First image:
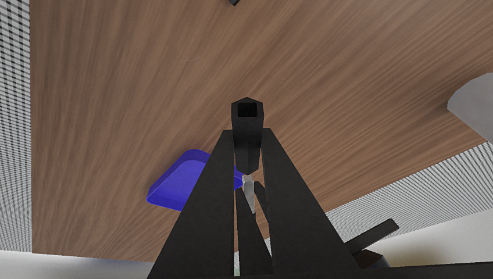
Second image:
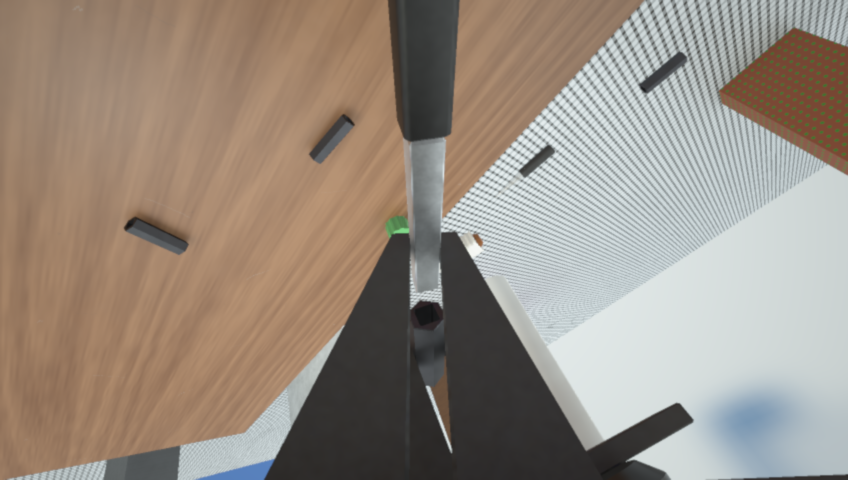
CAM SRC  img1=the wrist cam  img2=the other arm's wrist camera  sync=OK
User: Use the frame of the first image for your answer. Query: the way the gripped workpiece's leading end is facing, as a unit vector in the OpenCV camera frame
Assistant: [-0.01, 0.58, 0.81]
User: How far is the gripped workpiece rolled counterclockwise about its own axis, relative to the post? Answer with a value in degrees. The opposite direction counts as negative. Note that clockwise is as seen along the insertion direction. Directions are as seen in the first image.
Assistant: -7
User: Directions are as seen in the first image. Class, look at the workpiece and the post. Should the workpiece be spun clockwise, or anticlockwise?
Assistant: anticlockwise
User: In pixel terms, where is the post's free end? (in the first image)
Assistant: [247, 178]
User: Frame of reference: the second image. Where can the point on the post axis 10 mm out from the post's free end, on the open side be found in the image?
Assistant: [425, 300]
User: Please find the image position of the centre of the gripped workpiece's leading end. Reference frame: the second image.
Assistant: [426, 314]
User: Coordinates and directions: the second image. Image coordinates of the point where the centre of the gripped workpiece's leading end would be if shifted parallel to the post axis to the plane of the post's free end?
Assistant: [426, 287]
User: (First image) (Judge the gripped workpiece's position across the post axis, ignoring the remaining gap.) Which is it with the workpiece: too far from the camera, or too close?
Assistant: Too close to the camera, 1 mm.
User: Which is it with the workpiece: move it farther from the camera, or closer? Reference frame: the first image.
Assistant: Move it farther from the camera, 1 mm.
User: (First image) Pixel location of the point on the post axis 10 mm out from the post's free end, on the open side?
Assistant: [247, 168]
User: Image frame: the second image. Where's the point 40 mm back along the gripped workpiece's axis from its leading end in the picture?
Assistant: [428, 371]
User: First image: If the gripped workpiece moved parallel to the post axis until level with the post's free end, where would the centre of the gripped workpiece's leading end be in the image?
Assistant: [248, 180]
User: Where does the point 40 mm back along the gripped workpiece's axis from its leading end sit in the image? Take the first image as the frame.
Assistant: [247, 110]
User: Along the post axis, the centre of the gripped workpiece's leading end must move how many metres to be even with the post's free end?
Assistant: 0.016 m
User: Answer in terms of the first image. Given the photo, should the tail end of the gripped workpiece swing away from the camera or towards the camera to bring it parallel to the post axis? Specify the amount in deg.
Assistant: Away, 7 deg
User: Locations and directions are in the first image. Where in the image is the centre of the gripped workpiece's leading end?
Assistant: [247, 164]
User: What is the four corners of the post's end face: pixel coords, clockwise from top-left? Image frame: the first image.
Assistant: [242, 175], [251, 173], [253, 181], [244, 182]
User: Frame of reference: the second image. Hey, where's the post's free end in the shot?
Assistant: [425, 283]
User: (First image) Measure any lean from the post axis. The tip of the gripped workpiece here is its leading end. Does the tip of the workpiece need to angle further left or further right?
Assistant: Further right
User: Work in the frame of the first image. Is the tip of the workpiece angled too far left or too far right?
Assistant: Too far left
